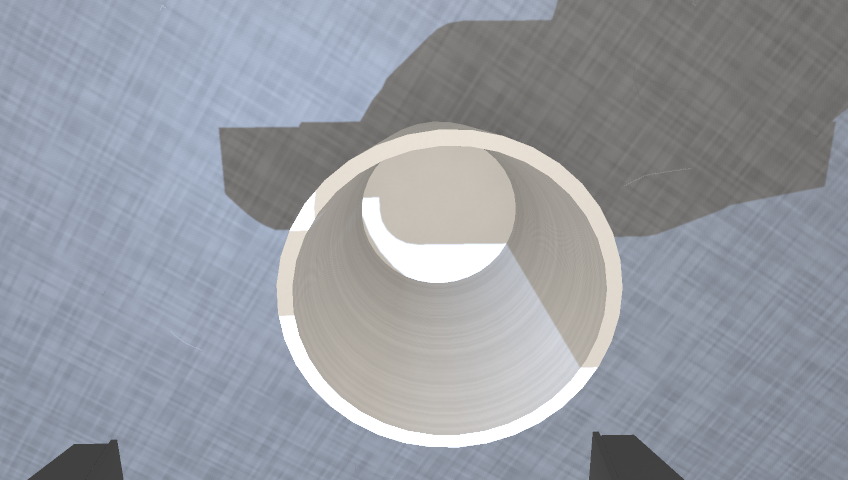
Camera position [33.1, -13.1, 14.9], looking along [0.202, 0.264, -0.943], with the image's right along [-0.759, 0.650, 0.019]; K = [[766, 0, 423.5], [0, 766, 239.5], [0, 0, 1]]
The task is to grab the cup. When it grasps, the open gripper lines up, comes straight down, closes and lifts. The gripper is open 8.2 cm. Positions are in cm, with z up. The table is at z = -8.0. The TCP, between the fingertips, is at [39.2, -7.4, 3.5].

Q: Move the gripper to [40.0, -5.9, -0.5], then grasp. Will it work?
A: No
